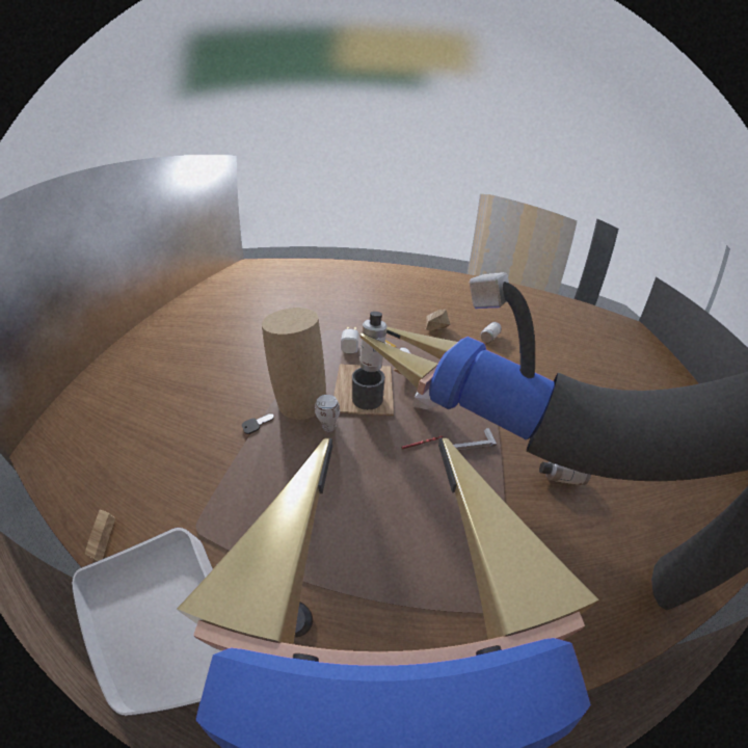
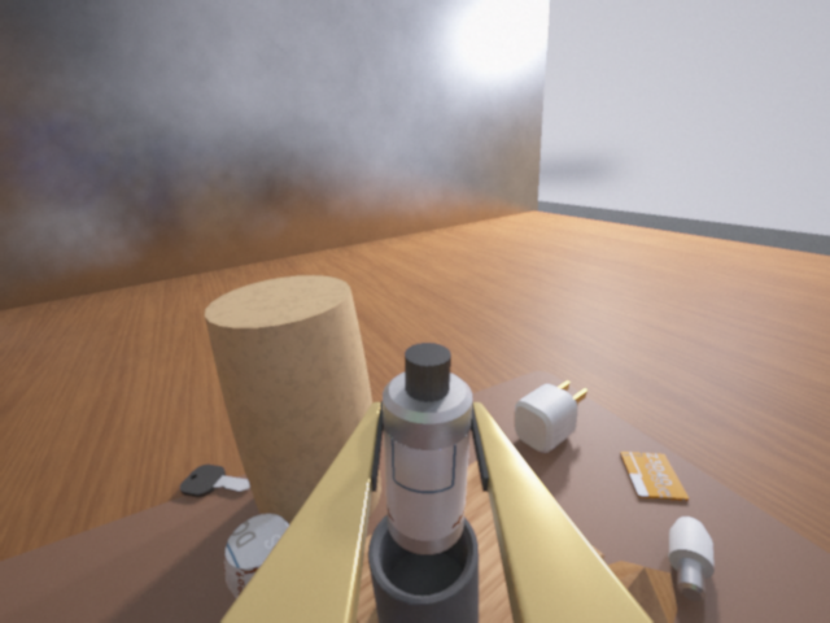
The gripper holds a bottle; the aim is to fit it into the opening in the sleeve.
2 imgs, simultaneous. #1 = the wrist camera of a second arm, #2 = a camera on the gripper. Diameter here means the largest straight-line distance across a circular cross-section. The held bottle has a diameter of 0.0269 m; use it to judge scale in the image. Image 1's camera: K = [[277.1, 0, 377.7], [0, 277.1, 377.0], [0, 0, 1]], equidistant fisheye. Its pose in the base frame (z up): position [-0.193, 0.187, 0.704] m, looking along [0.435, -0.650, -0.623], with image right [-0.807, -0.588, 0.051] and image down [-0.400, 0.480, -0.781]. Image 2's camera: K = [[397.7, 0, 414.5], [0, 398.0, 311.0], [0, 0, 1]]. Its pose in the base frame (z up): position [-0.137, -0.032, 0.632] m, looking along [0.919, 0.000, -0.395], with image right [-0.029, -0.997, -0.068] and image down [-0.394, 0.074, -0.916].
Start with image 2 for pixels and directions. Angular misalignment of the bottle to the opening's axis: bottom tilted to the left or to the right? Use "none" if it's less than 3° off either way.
left
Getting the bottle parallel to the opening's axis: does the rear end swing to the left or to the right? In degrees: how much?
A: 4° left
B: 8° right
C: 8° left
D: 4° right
A
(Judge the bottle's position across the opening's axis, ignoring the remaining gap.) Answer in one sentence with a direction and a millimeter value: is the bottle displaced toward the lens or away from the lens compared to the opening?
It is displaced 2 mm toward the lens.
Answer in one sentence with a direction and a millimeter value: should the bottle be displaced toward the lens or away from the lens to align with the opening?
It should be displaced 2 mm away from the lens.
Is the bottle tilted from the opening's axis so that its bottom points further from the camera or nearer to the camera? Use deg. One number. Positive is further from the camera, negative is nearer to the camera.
1
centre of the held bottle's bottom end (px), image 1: (370, 366)
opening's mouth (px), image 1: (368, 376)
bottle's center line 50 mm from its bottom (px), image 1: (374, 328)
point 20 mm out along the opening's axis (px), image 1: (368, 362)
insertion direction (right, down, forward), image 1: [-0.05, 0.78, 0.62]
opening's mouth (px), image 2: (422, 545)
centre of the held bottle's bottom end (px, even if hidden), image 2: (425, 521)
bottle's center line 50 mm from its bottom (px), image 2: (427, 406)
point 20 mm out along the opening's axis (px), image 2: (419, 506)
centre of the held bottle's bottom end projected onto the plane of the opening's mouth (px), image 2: (427, 549)
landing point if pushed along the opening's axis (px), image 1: (370, 376)
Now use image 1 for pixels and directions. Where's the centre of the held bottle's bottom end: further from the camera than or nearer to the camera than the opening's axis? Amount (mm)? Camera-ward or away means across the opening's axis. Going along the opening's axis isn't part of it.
0 mm
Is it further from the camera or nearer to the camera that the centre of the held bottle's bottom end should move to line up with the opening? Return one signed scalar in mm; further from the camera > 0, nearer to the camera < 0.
0
